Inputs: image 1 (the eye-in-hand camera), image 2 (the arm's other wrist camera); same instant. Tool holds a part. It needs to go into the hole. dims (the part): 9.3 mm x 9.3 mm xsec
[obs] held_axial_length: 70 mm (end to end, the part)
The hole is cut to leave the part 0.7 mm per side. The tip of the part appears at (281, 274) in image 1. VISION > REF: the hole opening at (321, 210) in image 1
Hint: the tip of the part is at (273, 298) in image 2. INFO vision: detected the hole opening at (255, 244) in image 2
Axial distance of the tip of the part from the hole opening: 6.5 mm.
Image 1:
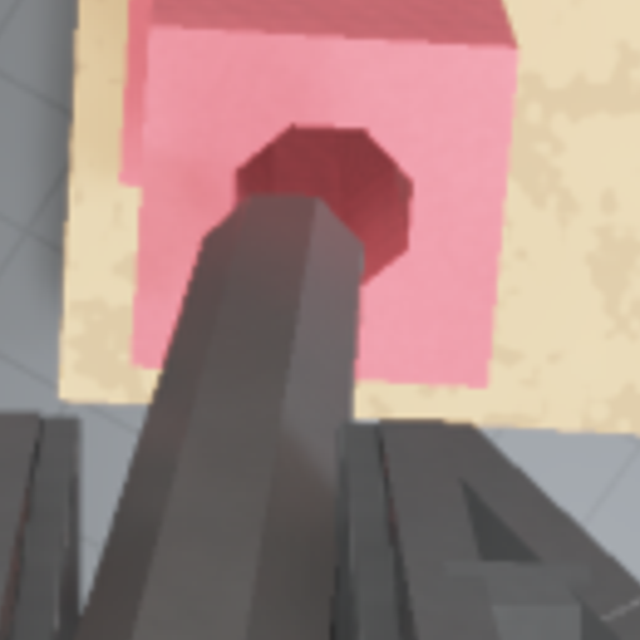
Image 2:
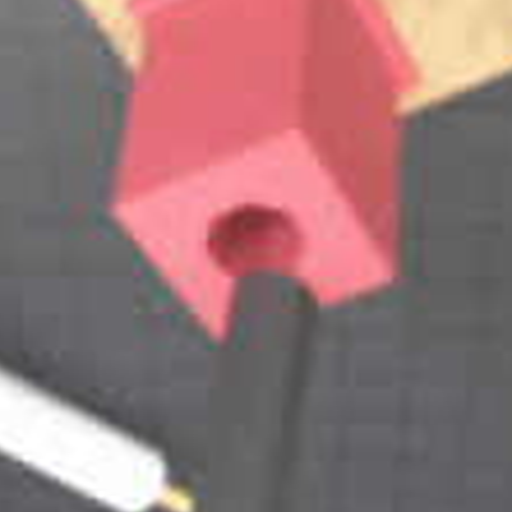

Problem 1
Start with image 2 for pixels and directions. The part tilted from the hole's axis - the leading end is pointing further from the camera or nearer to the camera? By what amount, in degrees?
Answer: Nearer, 8°
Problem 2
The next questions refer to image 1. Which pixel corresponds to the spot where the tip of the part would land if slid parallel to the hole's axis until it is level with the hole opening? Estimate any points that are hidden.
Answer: (279, 228)
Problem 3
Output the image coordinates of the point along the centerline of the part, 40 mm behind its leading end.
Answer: (228, 549)
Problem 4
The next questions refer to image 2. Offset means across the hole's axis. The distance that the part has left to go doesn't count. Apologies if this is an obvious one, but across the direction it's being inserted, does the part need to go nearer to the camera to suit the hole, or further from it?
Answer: nearer
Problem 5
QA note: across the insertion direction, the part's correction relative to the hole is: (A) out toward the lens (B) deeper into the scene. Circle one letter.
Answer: A
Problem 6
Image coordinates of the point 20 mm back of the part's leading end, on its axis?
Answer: (246, 461)
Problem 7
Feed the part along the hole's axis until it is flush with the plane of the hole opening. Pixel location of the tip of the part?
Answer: (277, 255)
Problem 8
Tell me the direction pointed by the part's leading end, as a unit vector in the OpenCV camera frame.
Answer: [0.15, -0.90, 0.40]
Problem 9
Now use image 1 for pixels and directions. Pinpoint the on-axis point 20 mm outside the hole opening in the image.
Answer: (335, 362)
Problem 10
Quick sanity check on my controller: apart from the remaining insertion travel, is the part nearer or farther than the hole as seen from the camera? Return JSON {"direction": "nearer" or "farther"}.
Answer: {"direction": "farther"}
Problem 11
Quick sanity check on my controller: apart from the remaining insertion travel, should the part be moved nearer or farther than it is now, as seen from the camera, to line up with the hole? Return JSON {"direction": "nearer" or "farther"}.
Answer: {"direction": "nearer"}
